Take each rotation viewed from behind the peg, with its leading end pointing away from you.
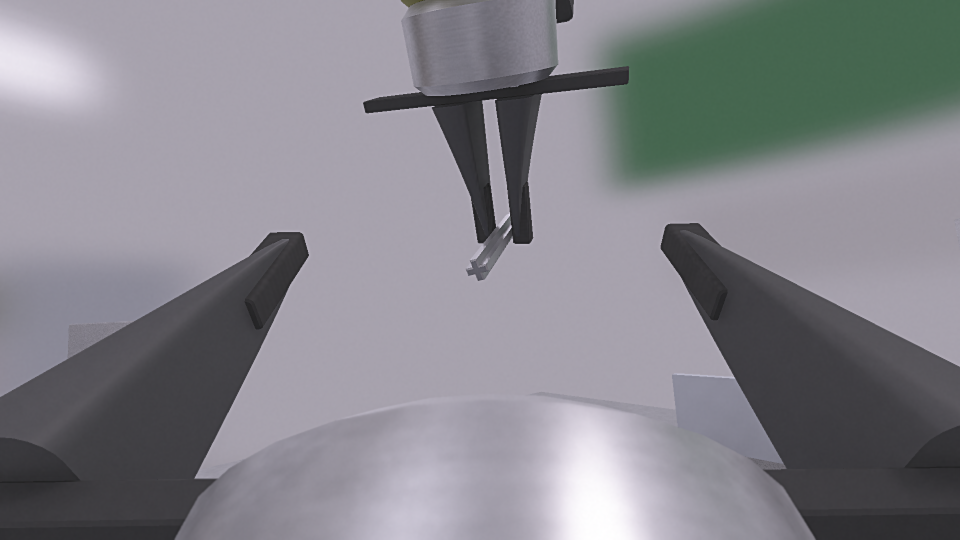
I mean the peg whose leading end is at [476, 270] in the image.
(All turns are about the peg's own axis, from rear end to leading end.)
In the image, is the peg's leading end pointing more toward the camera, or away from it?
Toward
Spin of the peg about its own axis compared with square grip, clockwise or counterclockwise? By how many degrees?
15° clockwise
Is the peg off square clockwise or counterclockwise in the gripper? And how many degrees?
15° clockwise
